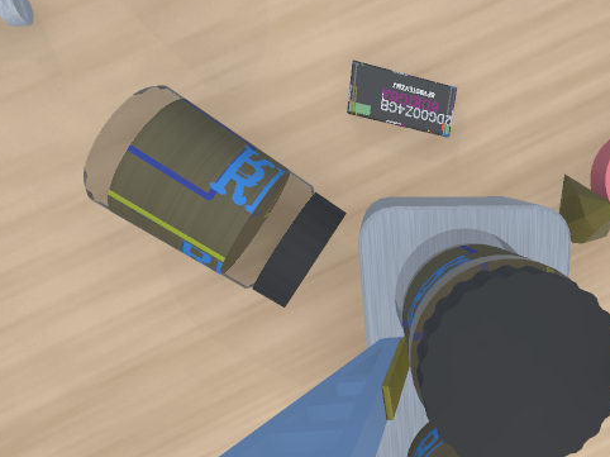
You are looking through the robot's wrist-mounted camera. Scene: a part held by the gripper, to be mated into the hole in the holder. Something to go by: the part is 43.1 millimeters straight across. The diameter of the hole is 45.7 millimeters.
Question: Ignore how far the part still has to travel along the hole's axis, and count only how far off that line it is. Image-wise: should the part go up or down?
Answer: Up

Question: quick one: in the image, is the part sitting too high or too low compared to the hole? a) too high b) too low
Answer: b

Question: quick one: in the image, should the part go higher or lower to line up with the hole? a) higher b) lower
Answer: a

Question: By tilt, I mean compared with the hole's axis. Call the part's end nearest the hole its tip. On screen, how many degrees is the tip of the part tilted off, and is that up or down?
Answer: 4°, down

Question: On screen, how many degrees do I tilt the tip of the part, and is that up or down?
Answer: 4°, up
